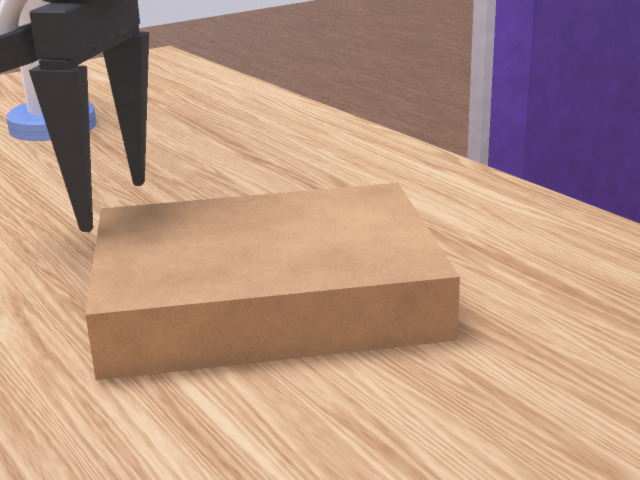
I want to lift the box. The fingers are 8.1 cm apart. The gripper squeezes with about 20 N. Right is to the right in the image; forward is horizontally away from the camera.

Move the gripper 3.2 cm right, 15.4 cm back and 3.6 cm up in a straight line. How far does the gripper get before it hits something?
All the way
